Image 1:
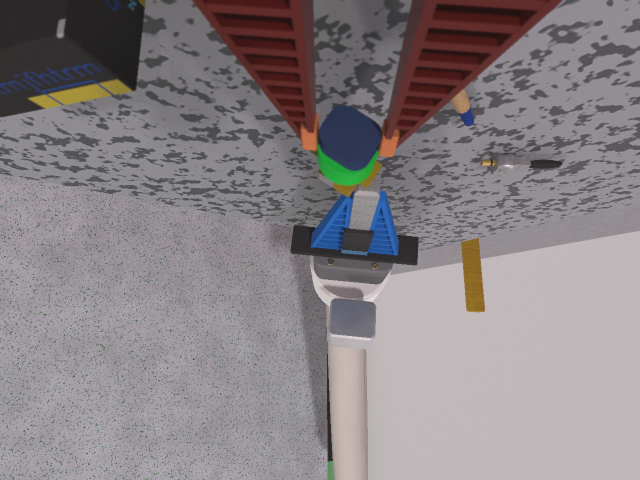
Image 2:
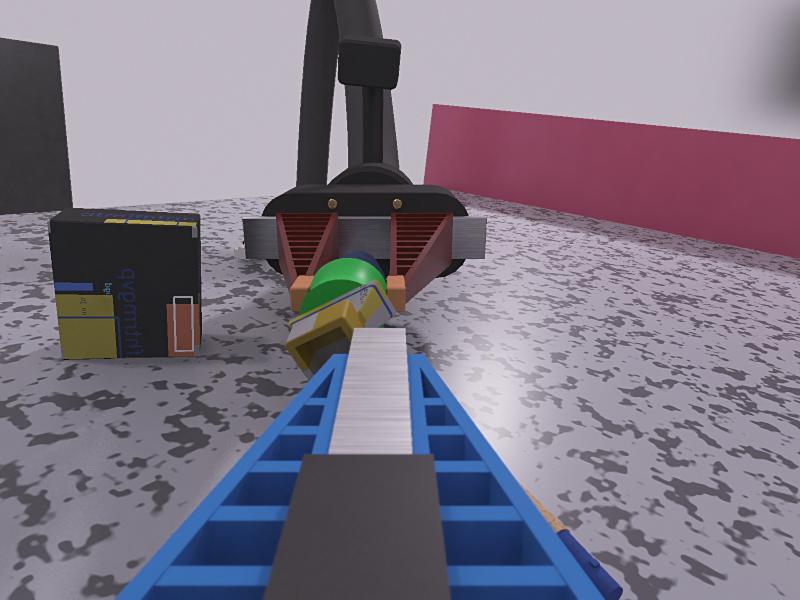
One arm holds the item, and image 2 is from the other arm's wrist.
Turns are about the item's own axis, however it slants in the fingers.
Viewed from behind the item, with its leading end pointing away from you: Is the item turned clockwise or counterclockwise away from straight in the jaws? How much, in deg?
28° clockwise
